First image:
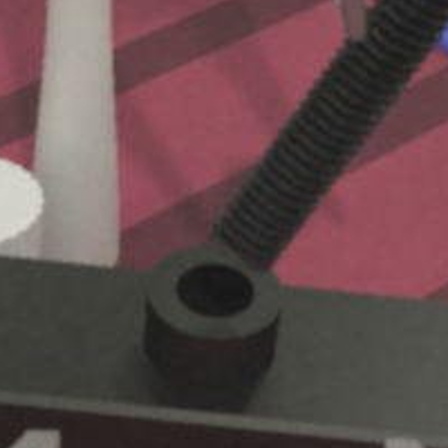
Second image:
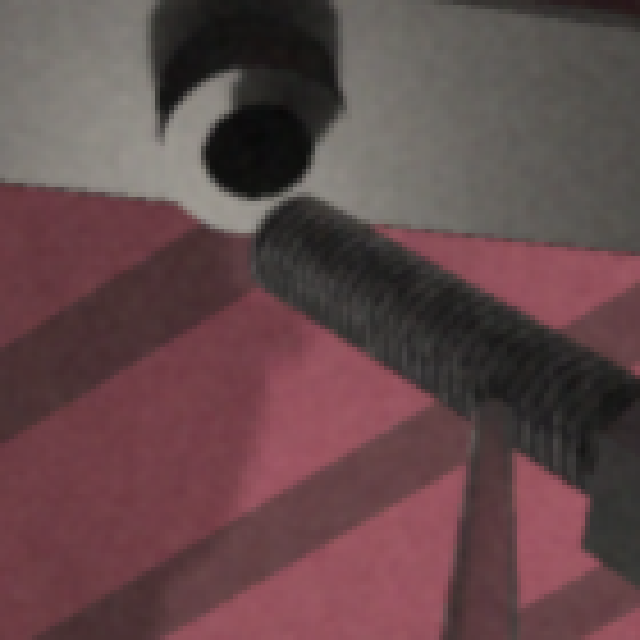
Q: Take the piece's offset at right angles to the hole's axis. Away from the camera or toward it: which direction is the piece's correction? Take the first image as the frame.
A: Away from the camera.

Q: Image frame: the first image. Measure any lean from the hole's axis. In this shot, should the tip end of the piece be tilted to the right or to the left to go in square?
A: It should be tilted to the right.

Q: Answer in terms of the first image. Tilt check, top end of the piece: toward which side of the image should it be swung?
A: Left

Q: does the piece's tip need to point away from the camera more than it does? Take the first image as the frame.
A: yes

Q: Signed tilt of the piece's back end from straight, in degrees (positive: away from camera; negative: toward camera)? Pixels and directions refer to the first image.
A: +15°

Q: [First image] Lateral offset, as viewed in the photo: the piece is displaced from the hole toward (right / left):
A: Right

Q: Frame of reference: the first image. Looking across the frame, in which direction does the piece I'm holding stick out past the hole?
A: To the right.

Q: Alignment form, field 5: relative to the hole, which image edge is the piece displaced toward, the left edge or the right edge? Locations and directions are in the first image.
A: Right edge
